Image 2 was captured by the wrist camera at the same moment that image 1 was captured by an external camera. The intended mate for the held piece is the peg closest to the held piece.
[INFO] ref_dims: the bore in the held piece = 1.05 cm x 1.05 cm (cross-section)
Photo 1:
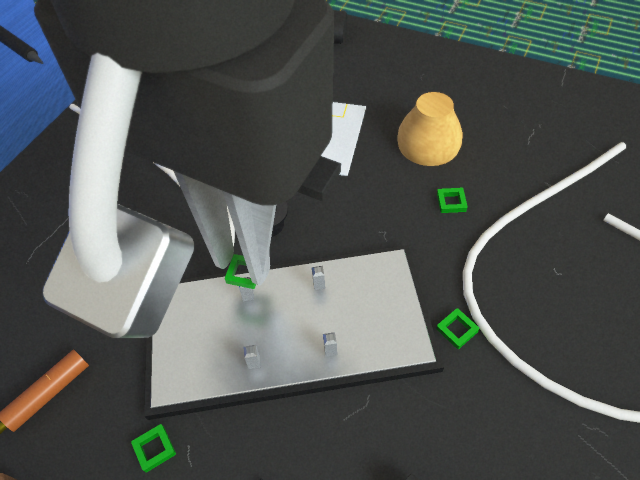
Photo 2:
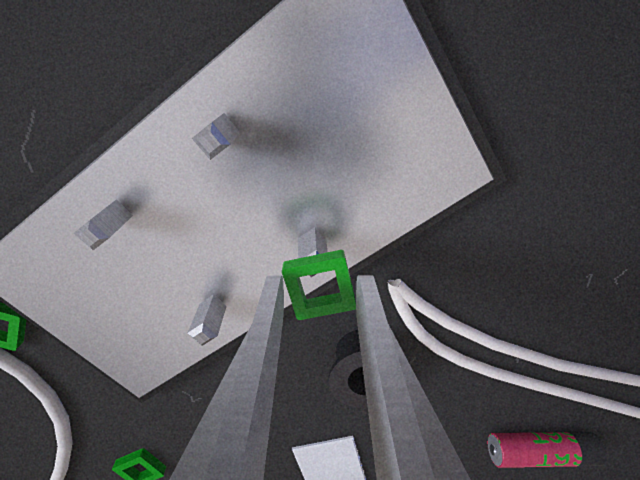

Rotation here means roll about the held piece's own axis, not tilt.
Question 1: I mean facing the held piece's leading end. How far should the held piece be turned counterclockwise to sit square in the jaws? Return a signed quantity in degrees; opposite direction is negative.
13.3

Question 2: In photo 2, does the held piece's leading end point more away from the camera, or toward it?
Away
